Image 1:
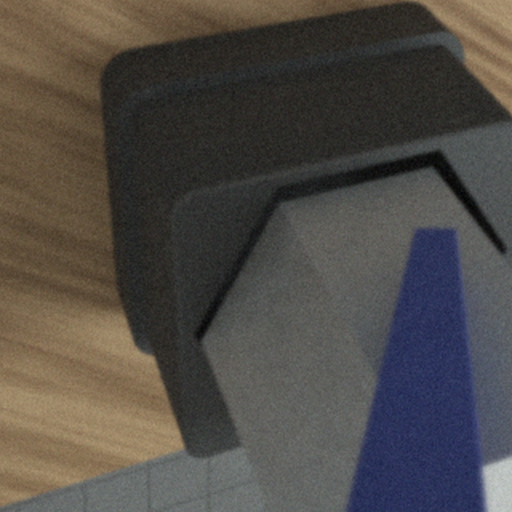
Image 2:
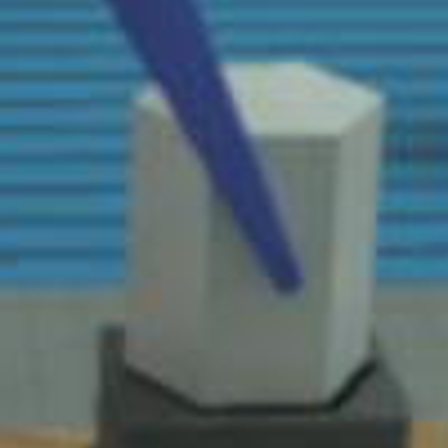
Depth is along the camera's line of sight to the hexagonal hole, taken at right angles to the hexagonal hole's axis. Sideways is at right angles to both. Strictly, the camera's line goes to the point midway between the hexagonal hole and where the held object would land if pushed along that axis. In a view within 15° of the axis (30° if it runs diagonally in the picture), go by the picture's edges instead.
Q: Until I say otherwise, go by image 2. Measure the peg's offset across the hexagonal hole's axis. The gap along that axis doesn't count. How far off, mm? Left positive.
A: 1.0 mm
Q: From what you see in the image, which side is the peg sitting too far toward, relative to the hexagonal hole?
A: The left
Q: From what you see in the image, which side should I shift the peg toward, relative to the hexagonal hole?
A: The right
